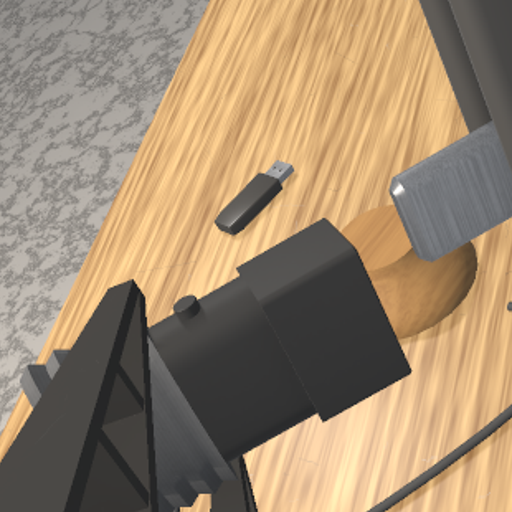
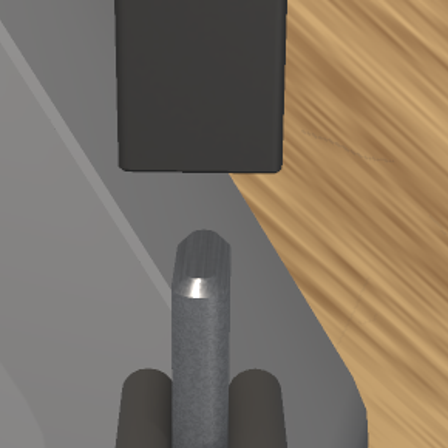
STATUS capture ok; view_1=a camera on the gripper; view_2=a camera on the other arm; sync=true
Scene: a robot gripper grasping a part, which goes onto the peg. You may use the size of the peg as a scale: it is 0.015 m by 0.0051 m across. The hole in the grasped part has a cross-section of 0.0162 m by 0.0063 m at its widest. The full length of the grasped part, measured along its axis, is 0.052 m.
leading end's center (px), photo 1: (368, 295)
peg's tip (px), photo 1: (405, 224)
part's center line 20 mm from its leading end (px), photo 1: (254, 359)
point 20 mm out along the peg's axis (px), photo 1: (286, 292)
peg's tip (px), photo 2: (202, 253)
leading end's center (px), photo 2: (204, 133)
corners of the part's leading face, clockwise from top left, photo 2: (139, 98), (279, 99), (282, 175), (117, 172)
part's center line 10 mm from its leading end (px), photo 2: (205, 26)
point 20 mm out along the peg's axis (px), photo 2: (203, 35)
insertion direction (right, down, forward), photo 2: [0.00, 0.89, 0.45]
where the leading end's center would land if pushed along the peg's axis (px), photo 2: (204, 225)
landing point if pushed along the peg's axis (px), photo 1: (422, 265)
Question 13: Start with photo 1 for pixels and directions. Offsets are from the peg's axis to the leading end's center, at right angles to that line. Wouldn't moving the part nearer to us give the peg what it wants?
Yes
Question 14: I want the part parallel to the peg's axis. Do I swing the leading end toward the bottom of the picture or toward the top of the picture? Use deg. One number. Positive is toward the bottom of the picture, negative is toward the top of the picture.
0.0
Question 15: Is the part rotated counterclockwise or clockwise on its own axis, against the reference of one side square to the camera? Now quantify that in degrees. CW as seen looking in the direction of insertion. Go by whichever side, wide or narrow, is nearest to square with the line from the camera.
31.2° clockwise
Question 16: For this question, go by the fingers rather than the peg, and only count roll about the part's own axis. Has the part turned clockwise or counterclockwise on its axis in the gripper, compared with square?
counterclockwise
